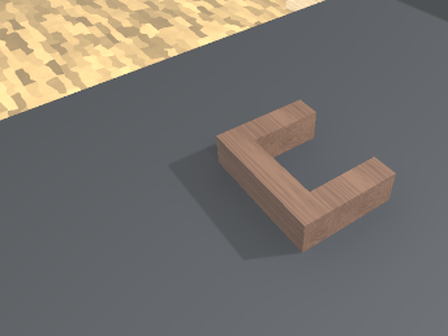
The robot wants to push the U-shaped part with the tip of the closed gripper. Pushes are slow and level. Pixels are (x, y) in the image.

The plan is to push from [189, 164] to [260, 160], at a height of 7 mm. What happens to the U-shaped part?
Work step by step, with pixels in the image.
In the image, it goes mostly right.
The center of mass is at [291, 172]. Projected to the push's height, it's at [291, 177].
The push's line passes above the center of mass.
Pushing right, above the center of mass, turns it clockwise.
Answer: It slides, and turns clockwise by about 20° (seen from above).
